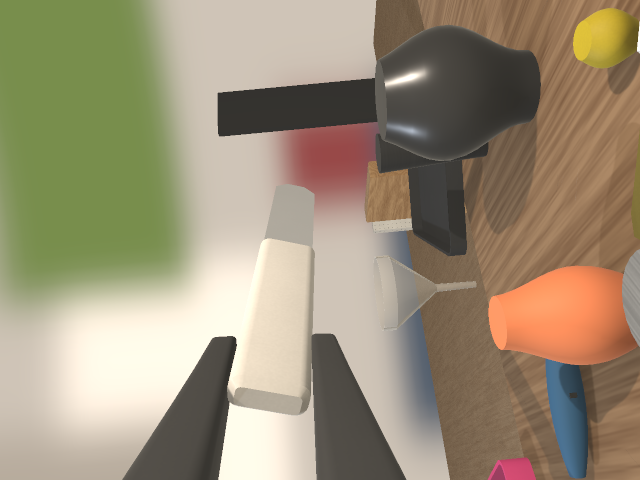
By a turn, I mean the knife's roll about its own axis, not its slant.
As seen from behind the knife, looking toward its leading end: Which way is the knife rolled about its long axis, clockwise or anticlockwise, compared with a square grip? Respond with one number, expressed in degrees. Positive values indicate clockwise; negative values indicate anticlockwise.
13
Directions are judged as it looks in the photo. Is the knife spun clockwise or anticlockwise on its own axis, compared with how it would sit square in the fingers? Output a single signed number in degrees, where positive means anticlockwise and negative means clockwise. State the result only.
-13
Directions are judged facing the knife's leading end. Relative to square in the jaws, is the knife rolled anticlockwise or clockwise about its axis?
Anticlockwise
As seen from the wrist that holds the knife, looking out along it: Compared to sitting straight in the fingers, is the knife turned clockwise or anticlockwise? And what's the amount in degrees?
Clockwise, 13 degrees
